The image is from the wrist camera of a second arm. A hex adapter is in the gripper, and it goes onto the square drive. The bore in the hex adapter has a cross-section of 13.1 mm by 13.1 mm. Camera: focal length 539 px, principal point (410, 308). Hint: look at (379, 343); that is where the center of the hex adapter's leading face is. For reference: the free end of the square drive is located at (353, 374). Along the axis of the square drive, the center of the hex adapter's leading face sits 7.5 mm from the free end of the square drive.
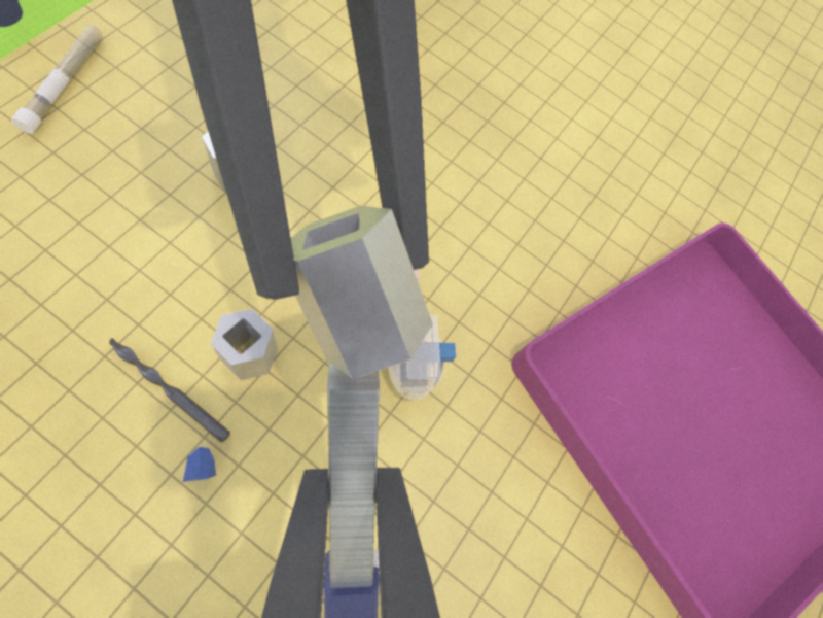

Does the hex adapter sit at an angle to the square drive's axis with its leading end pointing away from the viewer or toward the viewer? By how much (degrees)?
0°
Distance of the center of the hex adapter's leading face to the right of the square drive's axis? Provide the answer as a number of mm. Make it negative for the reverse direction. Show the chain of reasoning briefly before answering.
Leading end at (379, 343), square drive at (353, 374)
Gap along the axis ≈ 7.5 mm
Pushed straight on, it lands at (379, 368)
Its miss has a component of 25.3 px to the right
Scale that way ≈ 3.97 px/mm
Offset = 25.3 / 3.97 = 6.4 mm
Answer: 6.4
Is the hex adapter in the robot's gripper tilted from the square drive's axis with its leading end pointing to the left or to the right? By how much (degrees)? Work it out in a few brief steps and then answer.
Leading end at (379, 343)
30 mm back along its center line: (334, 235)
If it were straight, that would be at (383, 227)
The difference has a component of 49.8 px to the left
At about 4.47 px/mm, that's 49.8 / 4.47 = 11.1 mm
Its rear end leans asin(11.1 / 30) = 22° that way, so its leading end points to the right
Answer: 22° right
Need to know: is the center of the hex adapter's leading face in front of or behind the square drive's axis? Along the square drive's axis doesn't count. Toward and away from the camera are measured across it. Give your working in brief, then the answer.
Leading end at (379, 343), square drive at (353, 374)
Gap along the axis ≈ 7.5 mm
Pushed straight on, it lands at (379, 368)
Its miss has a component of 6.3 px away from the viewer
Scale that way ≈ 2.19 px/mm
Offset = 6.3 / 2.19 = 2.9 mm
Answer: behind
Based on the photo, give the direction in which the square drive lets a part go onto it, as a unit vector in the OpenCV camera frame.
[-0.06, 0.89, 0.45]
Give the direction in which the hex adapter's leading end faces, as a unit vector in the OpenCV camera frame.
[0.32, 0.84, 0.45]
